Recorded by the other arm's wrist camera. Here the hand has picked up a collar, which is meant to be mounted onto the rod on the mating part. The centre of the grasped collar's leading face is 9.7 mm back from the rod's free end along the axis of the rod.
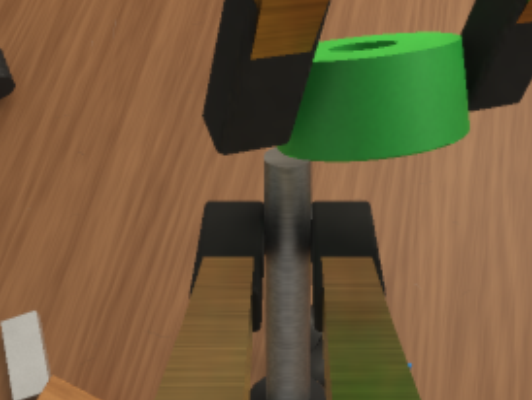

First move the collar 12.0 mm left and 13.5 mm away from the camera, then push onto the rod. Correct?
Not yet. Swing the collar's tail end 7 degrees right and 13 degrees toward the camera, pivoting on its leading end. Then make that move, and slide it straight on.
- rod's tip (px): (287, 156)
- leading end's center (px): (372, 137)
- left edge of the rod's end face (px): (263, 156)
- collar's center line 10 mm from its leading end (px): (364, 63)
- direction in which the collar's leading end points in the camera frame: [0.11, 0.99, 0.10]
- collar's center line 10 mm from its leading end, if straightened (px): (374, 67)
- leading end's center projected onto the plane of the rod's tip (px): (370, 202)
